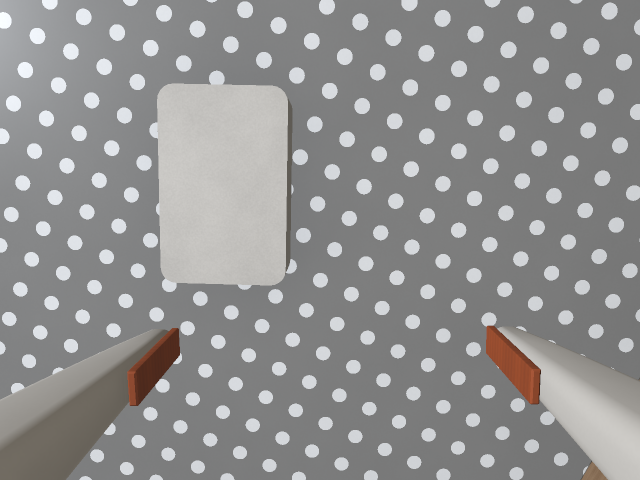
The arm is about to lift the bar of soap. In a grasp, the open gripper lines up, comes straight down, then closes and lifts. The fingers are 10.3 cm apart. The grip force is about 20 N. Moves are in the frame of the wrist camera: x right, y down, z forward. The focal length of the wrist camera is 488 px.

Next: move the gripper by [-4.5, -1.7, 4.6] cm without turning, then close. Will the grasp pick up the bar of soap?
No

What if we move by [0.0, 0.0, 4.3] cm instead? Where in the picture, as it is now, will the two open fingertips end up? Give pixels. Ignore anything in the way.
[208, 320] and [451, 318]
